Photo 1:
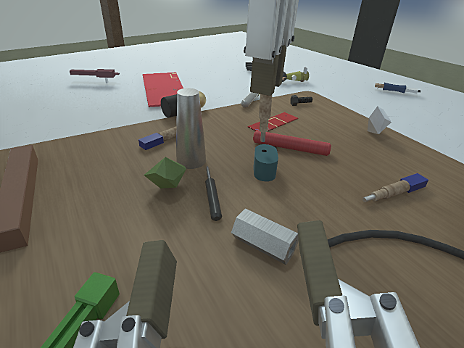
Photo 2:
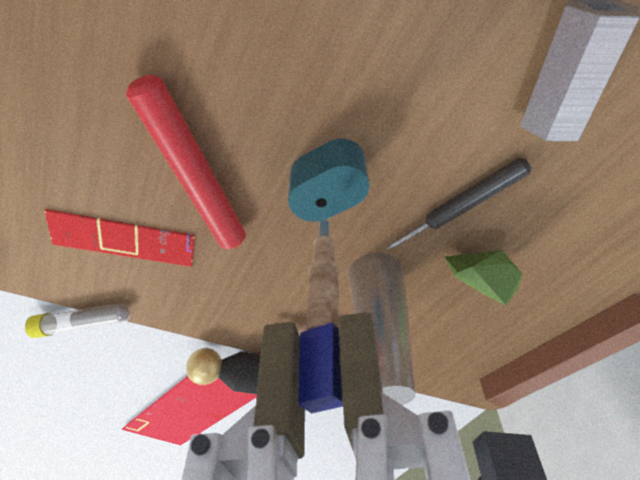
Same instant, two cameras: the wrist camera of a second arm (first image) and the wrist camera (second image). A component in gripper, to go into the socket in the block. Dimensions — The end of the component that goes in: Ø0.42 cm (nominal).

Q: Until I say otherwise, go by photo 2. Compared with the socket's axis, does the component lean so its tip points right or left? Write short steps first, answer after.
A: Tip at (324, 223)
50 mm back along its center line: (322, 340)
If it were straight, that would be at (327, 336)
The difference has a component of 5.4 px left
At about 3.35 px/mm, that's 5.4 / 3.35 = 1.6 mm
Its tail end leans asin(1.6 / 50) = 2° that way, so its tip points right
Final answer: Right
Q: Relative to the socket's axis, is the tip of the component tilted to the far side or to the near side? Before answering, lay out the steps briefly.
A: If it were straight, the component would be seen about 42° from end-on
It's seen about 44° from end-on
Its tail end leans 44 - 42 = 2° to the far side, so its tip points to the near side
Final answer: Near side
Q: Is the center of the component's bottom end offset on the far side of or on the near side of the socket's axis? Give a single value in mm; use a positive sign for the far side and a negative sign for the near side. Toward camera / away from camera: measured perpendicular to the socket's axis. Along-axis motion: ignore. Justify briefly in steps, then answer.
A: Photo 2: tip at (324, 223), socket at (321, 202)
Photo 1: tip at (262, 141), socket at (264, 150)
Let g be the gap along the axis, d the offset away from photo 2's camera, and s the offset to the right in photo 2
s ≈ 1.0 mm
In photo 2 it looks 7.9 mm out along the axis: 0.63 g + 0.78 d = 7.9
In photo 1 it looks -2.2 mm across the axis (right is positive): -0.91 d - 0.41 s = -2.2
Solving: g = 10.1 mm, d = 2.0 mm
Final answer: 2.0
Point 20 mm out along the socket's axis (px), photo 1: (266, 131)
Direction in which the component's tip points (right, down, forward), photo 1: [-0.01, 0.85, 0.53]
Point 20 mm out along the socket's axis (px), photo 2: (322, 238)
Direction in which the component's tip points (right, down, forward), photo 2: [0.02, -0.73, 0.69]
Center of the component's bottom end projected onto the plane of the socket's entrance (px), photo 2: (324, 206)
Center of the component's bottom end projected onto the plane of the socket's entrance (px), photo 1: (261, 150)
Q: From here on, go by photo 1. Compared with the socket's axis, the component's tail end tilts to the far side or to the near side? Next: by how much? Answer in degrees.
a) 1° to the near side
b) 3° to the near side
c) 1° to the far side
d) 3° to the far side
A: d
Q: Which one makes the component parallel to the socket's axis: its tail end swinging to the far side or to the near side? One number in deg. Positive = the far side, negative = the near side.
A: -3
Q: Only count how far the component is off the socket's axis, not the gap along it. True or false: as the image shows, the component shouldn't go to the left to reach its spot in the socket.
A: True
